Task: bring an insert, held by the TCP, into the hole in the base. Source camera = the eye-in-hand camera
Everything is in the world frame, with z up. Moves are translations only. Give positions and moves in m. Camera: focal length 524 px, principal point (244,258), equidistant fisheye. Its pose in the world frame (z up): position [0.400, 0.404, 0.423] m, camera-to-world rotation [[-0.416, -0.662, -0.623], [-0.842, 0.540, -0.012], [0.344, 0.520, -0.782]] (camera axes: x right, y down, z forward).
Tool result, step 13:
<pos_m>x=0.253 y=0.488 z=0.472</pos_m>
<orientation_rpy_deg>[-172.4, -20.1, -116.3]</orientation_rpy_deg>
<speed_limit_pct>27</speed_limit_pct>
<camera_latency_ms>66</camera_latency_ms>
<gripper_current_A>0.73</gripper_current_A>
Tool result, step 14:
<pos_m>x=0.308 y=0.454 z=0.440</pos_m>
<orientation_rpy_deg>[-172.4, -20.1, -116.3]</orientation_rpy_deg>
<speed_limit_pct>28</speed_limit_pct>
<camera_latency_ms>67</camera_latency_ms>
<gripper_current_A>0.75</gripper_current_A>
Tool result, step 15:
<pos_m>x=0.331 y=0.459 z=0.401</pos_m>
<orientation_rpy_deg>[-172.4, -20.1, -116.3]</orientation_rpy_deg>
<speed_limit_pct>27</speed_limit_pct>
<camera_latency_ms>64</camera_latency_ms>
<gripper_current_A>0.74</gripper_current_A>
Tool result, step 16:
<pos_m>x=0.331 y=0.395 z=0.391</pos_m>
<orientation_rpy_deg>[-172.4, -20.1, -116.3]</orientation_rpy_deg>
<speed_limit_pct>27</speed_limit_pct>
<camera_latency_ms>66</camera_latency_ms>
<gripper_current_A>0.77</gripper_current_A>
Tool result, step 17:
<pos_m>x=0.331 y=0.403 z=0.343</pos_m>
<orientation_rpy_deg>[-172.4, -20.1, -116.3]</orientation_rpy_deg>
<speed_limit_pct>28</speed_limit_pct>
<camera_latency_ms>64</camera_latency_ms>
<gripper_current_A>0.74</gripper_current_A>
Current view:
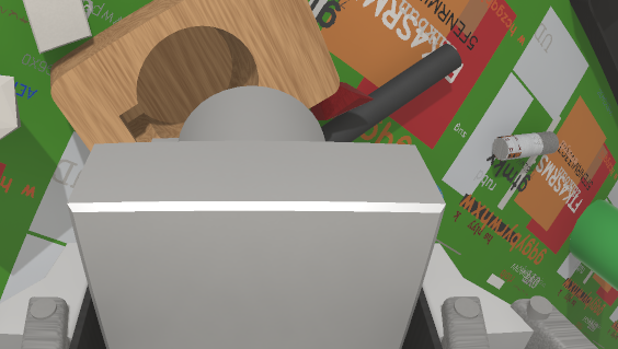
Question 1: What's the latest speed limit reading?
28%
